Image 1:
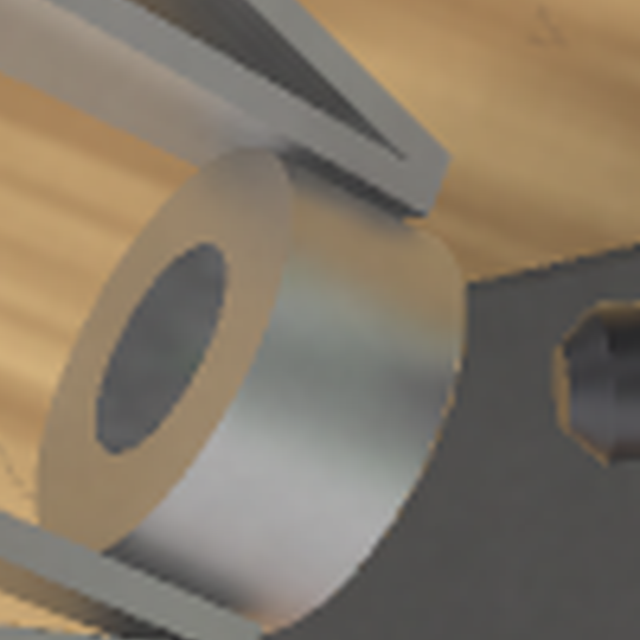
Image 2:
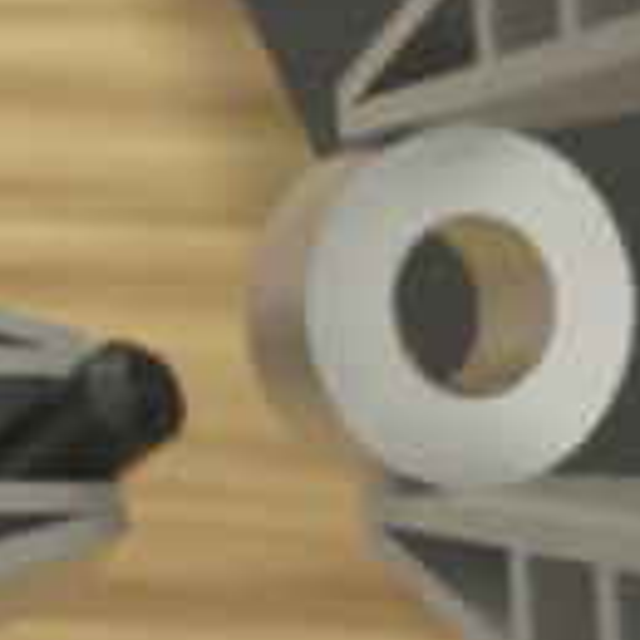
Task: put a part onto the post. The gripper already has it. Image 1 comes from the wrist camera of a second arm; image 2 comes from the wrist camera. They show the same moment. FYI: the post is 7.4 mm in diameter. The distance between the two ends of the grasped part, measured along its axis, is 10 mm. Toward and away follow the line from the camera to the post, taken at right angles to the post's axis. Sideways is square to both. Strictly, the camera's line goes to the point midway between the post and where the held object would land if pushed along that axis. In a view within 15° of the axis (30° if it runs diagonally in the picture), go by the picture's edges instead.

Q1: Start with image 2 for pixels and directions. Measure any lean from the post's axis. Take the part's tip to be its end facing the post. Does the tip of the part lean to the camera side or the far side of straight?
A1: It leans to the far side, by 33°.

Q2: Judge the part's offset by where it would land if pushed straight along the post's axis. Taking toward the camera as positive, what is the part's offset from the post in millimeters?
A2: -12 mm

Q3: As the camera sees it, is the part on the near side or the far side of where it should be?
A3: the far side

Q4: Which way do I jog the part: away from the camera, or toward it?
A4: toward

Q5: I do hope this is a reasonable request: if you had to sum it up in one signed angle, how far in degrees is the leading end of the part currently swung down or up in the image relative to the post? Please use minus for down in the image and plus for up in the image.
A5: +13°

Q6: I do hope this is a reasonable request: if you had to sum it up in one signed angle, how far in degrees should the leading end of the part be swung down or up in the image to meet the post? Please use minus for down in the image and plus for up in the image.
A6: -13°
